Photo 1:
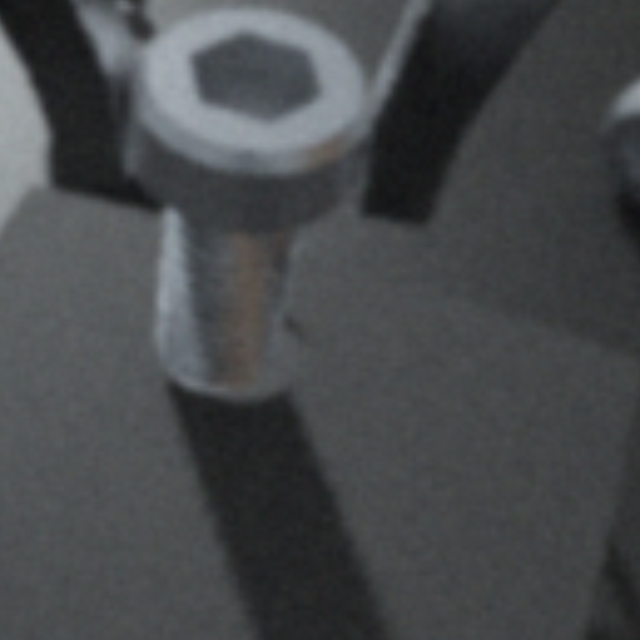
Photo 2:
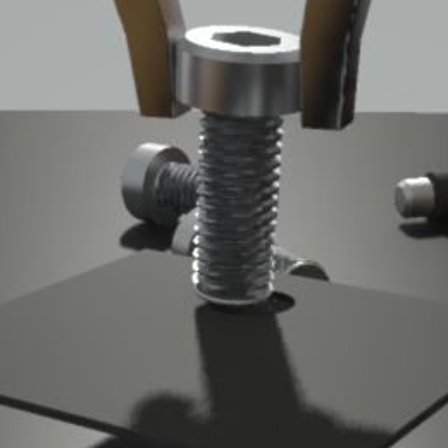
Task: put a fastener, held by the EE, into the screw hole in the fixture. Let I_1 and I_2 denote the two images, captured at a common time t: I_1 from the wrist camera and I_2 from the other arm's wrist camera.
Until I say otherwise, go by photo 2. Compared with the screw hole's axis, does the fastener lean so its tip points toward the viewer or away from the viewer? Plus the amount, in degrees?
5° away
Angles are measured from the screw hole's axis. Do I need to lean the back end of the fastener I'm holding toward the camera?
No.
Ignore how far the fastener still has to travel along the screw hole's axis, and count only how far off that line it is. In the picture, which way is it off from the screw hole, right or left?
left
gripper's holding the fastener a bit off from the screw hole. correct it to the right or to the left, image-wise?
to the right
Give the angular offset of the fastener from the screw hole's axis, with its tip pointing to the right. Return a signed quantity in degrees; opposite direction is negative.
-4
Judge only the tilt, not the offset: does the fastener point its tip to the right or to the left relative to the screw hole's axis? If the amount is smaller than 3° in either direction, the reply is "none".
left
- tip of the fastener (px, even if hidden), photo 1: [215, 346]
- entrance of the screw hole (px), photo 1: [242, 349]
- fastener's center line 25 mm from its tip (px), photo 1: [229, 253]
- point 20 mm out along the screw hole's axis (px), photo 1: [244, 271]
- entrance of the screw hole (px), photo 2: [252, 302]
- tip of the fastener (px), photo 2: [232, 292]
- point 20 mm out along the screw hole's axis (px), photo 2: [251, 223]
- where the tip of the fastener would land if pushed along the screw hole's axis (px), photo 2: [232, 303]
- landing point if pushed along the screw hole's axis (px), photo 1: [215, 356]
